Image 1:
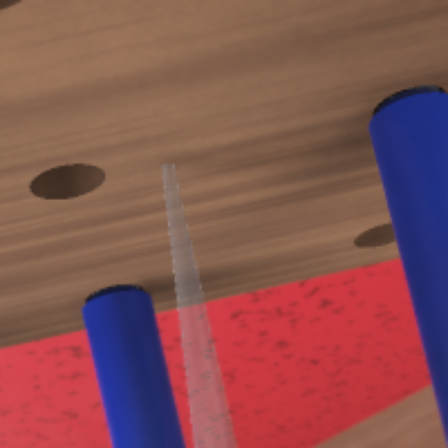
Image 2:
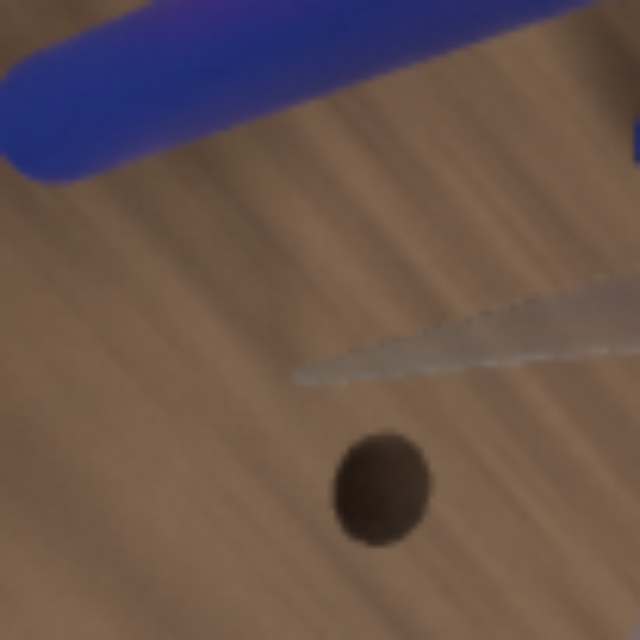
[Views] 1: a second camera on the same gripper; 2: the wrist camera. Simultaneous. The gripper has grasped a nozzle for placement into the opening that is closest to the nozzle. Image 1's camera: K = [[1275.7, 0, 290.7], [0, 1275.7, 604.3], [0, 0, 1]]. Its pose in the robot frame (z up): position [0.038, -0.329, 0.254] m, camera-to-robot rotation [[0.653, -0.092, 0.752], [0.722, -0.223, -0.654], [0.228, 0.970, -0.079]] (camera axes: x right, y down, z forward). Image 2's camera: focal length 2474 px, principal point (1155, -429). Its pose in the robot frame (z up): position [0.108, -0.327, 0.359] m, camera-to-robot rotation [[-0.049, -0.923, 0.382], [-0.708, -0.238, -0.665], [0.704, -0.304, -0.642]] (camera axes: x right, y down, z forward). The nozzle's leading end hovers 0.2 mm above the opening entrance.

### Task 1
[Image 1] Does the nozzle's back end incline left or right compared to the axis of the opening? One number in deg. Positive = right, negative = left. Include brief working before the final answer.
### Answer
Tip at (167, 166)
20 mm back along its center line: (203, 377)
If it were straight, that would be at (215, 371)
The difference has a component of 12.4 px left
At about 10.79 px/mm, that's 12.4 / 10.79 = 1.1 mm
Its back end leans asin(1.1 / 20) = 3° that way, so its tip points right
Final answer: -3
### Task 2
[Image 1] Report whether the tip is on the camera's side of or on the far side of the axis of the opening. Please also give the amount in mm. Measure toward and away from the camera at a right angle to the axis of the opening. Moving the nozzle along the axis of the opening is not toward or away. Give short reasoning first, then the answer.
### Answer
Image 1: tip at (167, 166), opening at (67, 182)
Image 2: tip at (301, 375), opening at (382, 489)
Let g be the gap along the axis, d the offset away from image 1's camera, and s the offset to the right in image 1
s ≈ 9.4 mm
In image 1 it looks 0.2 mm out along the axis: 0.91 g + 0.41 d - 0.02 s = 0.2
In image 2 it looks -7.5 mm across the axis (down is positive): -0.64 d - 0.77 s = -7.5
Solving: g = 0.2 mm, d = 0.4 mm
Final answer: 0.4 mm to the far side
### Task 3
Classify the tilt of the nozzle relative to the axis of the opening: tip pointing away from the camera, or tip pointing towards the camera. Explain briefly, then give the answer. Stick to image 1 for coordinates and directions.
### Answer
If it were straight, the nozzle would be seen about 66° from end-on
It's seen about 71° from end-on
Its back end leans 71 - 66 = 5° away from the camera, so its tip points towards the camera
Final answer: Towards
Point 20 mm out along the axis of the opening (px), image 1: (114, 389)
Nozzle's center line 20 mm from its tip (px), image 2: (493, 337)
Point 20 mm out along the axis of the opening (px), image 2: (549, 467)
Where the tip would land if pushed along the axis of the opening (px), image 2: (299, 376)
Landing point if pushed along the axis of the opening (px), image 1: (167, 163)
